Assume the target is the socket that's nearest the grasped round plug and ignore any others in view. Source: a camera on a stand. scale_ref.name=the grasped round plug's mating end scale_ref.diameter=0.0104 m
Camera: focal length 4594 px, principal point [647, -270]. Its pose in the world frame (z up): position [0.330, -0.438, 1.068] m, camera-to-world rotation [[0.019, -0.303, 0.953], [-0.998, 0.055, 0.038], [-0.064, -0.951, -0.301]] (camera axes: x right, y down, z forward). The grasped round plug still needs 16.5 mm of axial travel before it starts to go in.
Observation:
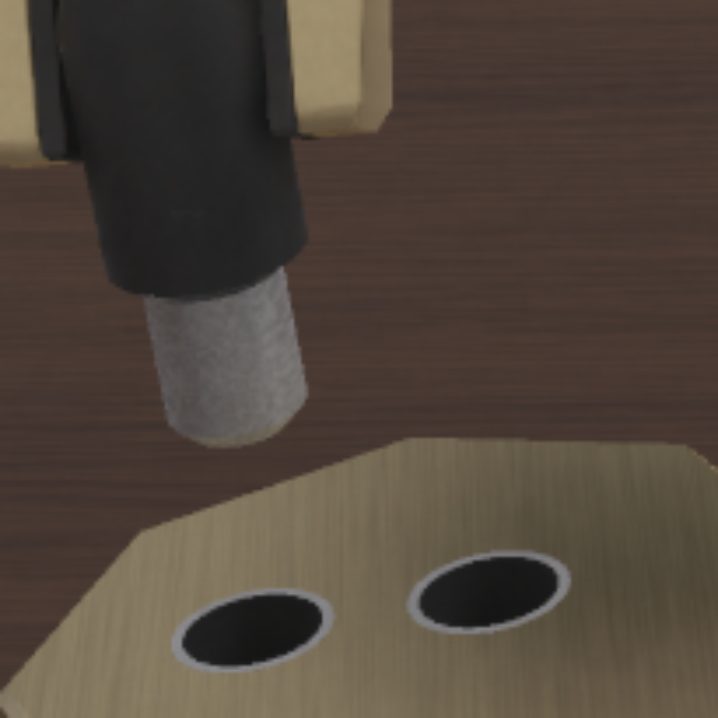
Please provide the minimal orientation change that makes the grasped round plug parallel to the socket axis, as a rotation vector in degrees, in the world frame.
[0, 0, 0]
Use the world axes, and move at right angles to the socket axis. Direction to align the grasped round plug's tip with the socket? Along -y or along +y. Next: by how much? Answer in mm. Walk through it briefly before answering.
Move right ≈ -2.1 mm, along [0.19, -0.98, 0.09]
Move farther from the camera ≈ -0.4 mm, along [0.98, 0.19, -0.01]
y: -2.1 × -0.98 + -0.4 × 0.19 = 2.0 mm
Answer: 2.0 mm +y
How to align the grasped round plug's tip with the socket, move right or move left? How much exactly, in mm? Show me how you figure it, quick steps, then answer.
Leading end at [241, 423], socket at [252, 630]
Gap along the axis ≈ 16.5 mm
Pushed straight in, it lands at [280, 621]
Its miss has a component of 28.7 px right
Scale that way ≈ 13.49 px/mm
Offset = 28.7 / 13.49 = 2.1 mm
Answer: 2.1 mm left
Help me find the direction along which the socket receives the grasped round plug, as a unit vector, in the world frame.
[0.01, -0.09, -1.00]
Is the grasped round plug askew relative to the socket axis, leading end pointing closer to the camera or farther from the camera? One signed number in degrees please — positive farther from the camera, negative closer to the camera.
0
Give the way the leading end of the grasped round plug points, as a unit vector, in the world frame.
[0.01, -0.09, -1.00]
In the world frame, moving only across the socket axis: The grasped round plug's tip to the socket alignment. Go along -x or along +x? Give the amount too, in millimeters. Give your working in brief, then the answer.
Move right ≈ -2.1 mm, along [0.19, -0.98, 0.09]
Move farther from the camera ≈ -0.4 mm, along [0.98, 0.19, -0.01]
x: -2.1 × 0.19 + -0.4 × 0.98 = -0.8 mm
Answer: 0.8 mm -x
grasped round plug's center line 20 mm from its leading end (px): [192, 176]
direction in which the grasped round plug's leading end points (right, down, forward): [0.15, 0.94, 0.30]
